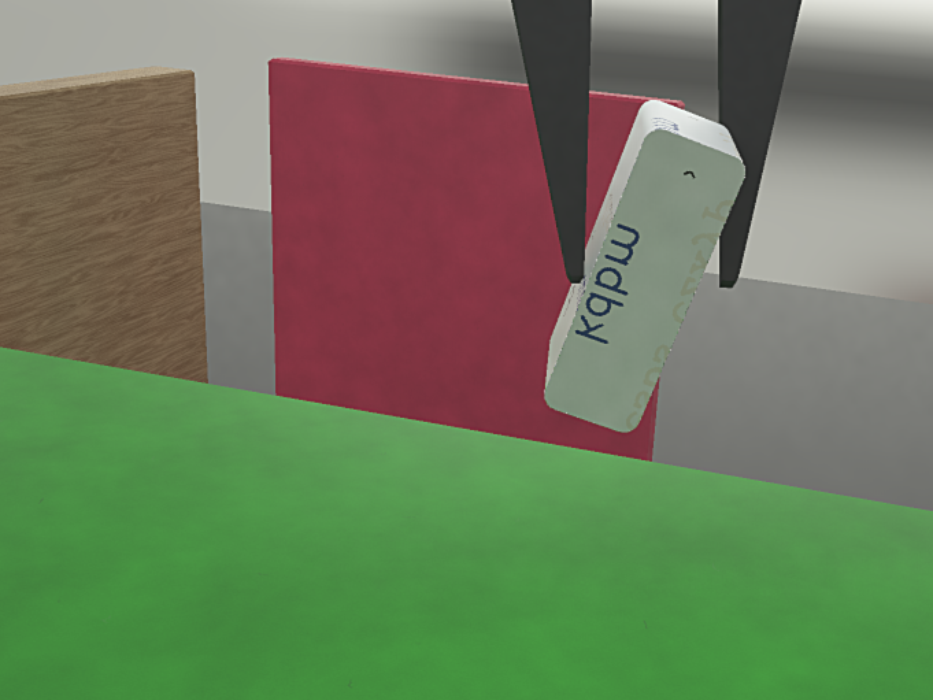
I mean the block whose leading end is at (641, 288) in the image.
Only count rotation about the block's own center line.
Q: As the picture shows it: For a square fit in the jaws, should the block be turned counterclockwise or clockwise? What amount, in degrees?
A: 19 deg counterclockwise
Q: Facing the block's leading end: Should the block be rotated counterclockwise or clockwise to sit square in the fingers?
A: counterclockwise
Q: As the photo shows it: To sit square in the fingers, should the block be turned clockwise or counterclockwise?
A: counterclockwise
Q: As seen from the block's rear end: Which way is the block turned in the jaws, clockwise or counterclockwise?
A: counterclockwise
